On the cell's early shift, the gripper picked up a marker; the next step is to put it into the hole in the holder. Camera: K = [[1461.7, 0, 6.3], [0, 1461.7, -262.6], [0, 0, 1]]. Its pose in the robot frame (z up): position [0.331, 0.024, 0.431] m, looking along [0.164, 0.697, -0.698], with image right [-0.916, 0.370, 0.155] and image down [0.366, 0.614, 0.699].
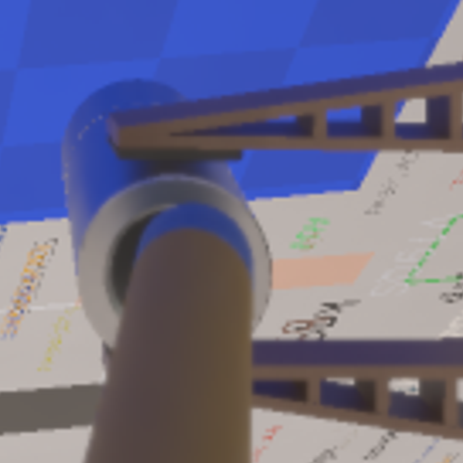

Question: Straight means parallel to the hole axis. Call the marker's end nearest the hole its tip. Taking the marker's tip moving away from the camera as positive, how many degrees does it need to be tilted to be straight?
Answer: -4°
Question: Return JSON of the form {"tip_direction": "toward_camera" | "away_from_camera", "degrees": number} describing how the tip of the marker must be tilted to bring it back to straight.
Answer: {"tip_direction": "toward_camera", "degrees": 4}
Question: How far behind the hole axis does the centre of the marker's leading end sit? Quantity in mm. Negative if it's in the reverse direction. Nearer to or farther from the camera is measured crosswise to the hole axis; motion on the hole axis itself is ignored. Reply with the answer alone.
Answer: -3.0
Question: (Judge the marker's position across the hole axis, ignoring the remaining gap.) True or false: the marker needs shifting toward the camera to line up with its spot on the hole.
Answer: False
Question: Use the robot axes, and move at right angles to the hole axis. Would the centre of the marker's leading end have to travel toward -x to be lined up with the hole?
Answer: No
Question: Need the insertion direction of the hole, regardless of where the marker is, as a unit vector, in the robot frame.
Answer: [0.17, 0.71, -0.69]
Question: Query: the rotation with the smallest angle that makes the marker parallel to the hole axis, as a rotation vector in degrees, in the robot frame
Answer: [-4, -5, -7]
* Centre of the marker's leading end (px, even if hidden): (195, 258)
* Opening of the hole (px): (174, 274)
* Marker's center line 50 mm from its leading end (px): (171, 437)
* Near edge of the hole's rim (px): (154, 214)
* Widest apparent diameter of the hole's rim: 127 px
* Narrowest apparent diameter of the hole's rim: 125 px
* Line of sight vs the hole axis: 20°
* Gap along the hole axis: 5.2 mm
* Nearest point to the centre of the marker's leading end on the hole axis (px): (179, 290)
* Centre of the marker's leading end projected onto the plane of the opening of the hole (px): (190, 243)
